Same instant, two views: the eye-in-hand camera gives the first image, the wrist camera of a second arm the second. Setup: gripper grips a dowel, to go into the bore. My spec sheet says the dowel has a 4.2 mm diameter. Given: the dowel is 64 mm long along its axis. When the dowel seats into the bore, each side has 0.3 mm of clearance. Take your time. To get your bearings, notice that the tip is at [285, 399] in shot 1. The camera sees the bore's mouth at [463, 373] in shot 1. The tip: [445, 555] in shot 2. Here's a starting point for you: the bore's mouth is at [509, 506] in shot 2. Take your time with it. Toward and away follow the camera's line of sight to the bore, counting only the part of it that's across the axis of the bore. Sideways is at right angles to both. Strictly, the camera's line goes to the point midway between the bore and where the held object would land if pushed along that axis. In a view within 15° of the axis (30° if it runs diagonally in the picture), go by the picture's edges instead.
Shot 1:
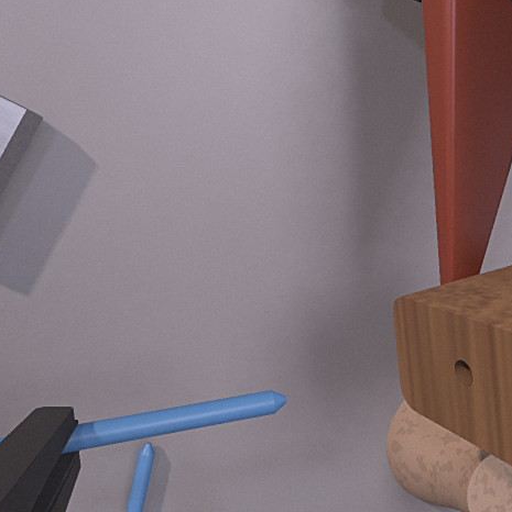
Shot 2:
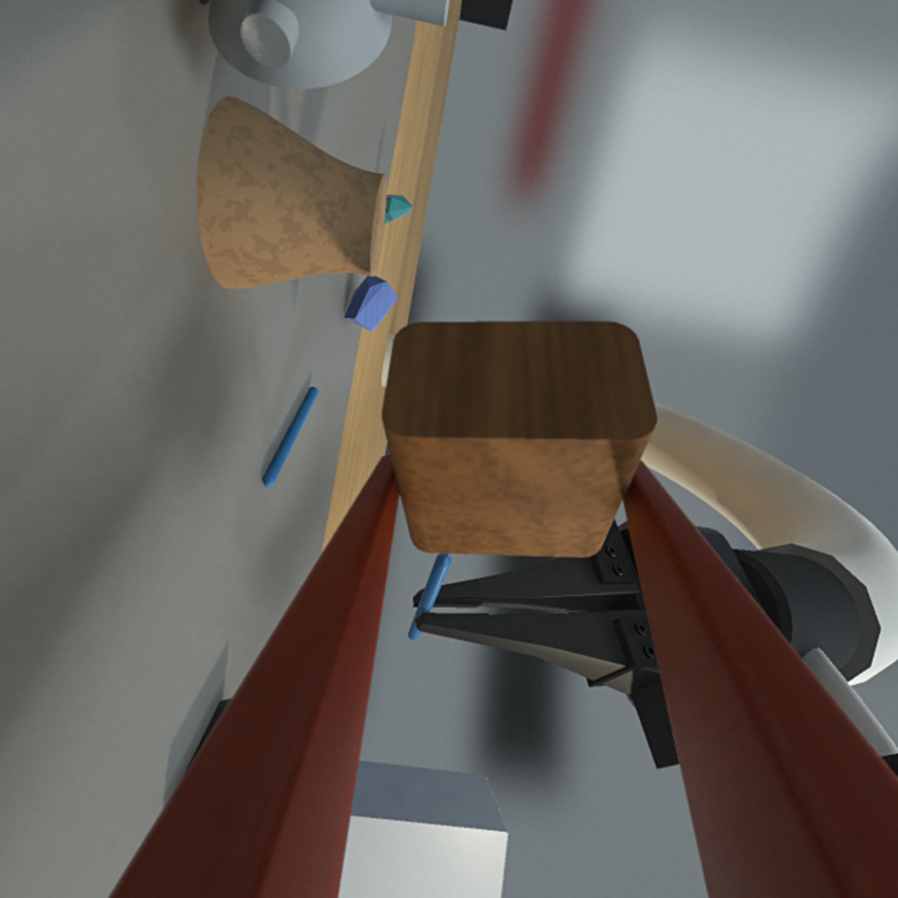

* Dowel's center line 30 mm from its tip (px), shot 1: [115, 430]
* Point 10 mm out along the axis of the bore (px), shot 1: [419, 389]
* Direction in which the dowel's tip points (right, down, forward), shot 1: [0.96, -0.09, 0.26]
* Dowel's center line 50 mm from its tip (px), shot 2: [419, 621]
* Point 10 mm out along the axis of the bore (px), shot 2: [507, 528]
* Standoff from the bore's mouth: 28.8 mm
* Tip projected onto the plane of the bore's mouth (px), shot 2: [438, 500]
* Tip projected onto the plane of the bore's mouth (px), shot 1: [412, 356]
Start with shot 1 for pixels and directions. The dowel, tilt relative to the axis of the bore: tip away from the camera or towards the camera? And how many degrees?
Towards, 10 degrees
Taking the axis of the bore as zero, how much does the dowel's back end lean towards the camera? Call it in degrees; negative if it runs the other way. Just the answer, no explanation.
-10
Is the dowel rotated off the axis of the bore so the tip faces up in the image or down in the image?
Down
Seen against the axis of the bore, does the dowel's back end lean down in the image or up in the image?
Up
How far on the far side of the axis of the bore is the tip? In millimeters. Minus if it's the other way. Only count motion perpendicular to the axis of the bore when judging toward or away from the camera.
14.2
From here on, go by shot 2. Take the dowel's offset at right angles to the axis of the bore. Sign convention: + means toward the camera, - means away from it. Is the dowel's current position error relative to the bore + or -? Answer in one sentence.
The error is -.
